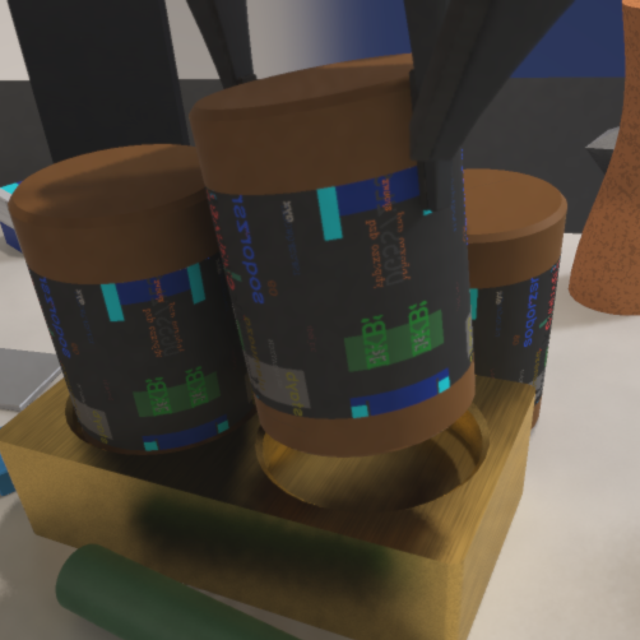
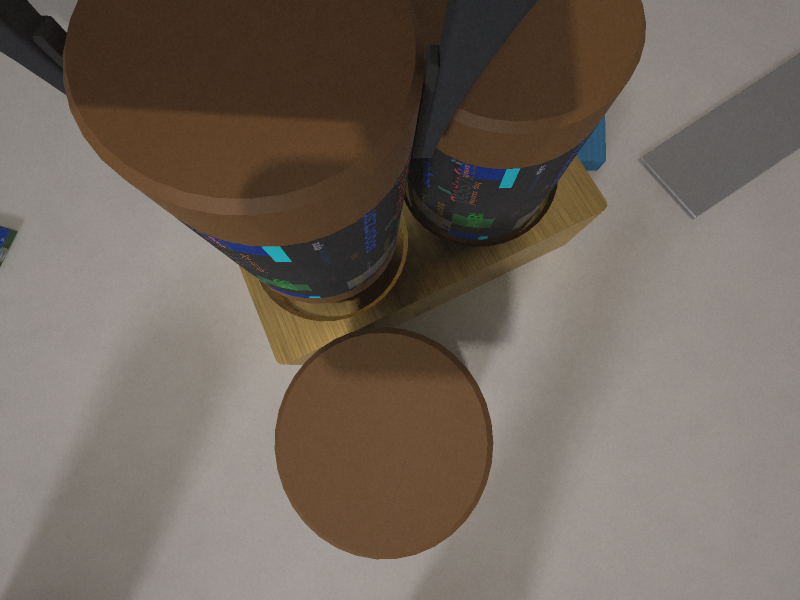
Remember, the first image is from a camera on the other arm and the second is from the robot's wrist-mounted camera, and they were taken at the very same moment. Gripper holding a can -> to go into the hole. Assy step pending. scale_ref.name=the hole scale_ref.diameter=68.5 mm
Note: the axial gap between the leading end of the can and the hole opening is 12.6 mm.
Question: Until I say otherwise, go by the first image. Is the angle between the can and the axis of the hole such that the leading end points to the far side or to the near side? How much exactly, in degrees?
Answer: Near side, 6 deg
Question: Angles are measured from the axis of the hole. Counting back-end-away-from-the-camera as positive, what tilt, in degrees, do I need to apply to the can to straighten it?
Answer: -6 degrees
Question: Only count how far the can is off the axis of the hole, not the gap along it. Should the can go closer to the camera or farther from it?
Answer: Farther
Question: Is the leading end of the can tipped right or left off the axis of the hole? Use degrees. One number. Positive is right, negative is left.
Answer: 5
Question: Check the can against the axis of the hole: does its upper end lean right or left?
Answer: Left
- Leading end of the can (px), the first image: (365, 401)
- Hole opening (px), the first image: (370, 433)
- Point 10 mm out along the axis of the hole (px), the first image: (369, 407)
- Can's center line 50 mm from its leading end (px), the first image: (341, 237)
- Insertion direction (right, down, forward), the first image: [0.09, 0.77, 0.63]
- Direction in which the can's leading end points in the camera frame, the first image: [0.17, 0.83, 0.53]
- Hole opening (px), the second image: (329, 242)
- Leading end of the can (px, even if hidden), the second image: (321, 229)
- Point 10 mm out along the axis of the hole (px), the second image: (322, 234)
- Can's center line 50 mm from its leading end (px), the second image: (295, 162)
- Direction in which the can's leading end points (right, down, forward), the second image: [-0.07, 0.18, 0.98]
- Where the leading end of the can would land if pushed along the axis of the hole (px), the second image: (329, 239)
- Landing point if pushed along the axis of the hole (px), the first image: (366, 435)
